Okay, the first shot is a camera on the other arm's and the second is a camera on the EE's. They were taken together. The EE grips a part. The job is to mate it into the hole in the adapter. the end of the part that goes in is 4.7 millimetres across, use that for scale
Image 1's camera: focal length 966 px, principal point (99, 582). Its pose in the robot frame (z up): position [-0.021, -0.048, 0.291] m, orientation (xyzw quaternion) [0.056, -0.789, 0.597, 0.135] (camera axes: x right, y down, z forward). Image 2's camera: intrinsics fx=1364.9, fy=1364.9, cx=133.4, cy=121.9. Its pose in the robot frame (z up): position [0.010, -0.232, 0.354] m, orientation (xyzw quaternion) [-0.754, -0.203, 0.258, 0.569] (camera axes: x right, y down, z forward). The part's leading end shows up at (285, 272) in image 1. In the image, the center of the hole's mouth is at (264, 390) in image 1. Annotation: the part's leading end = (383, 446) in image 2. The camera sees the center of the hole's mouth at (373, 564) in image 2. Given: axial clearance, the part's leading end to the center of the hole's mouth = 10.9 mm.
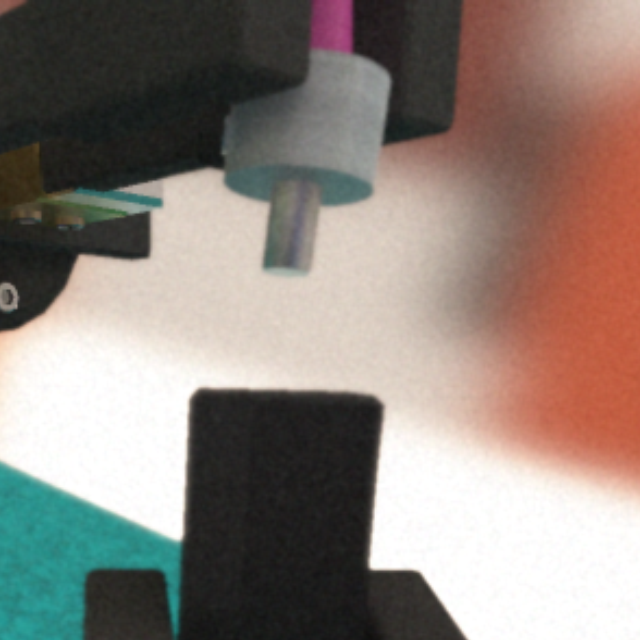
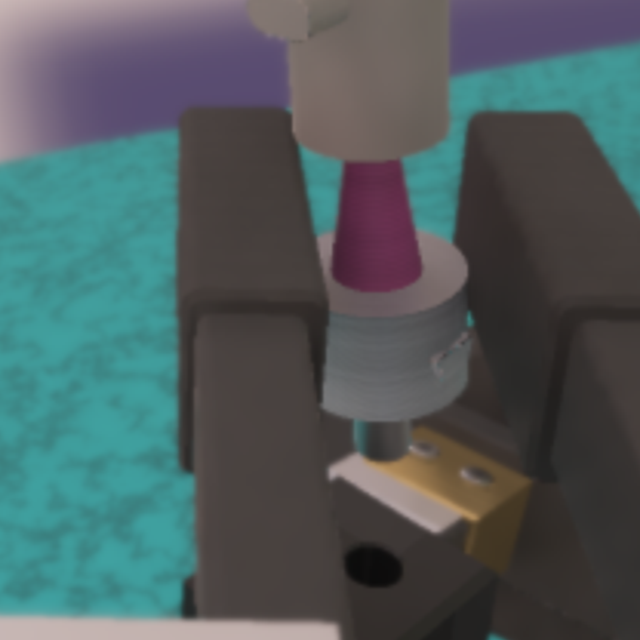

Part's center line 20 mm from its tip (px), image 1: (316, 46)
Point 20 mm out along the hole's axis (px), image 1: (277, 172)
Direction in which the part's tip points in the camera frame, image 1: [-0.11, 0.98, 0.15]
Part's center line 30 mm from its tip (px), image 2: (370, 117)
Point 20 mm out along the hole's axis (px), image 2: (393, 367)
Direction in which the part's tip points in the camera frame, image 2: [0.11, 0.91, 0.41]
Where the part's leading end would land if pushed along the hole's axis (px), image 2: (372, 548)
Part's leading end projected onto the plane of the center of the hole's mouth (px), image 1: (278, 391)

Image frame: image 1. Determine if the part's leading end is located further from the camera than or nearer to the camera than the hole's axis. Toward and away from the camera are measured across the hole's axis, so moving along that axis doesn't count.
Nearer

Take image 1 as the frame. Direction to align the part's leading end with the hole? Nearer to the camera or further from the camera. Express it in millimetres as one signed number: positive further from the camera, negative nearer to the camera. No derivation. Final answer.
1

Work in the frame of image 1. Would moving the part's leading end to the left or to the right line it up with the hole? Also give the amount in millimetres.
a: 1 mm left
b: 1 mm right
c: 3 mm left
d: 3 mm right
a

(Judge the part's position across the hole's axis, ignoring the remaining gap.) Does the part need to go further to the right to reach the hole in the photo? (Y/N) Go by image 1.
N

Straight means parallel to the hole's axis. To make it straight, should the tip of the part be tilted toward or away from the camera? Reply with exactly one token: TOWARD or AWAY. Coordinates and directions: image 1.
AWAY

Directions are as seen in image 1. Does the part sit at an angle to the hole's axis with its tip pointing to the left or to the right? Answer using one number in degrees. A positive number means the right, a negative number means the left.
-4

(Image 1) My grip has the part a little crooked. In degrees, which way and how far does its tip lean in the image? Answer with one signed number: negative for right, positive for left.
4°

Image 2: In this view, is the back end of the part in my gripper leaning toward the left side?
Yes

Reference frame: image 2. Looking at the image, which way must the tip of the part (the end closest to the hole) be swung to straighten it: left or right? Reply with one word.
left

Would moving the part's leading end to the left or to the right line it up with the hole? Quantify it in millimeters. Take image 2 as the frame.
0 mm
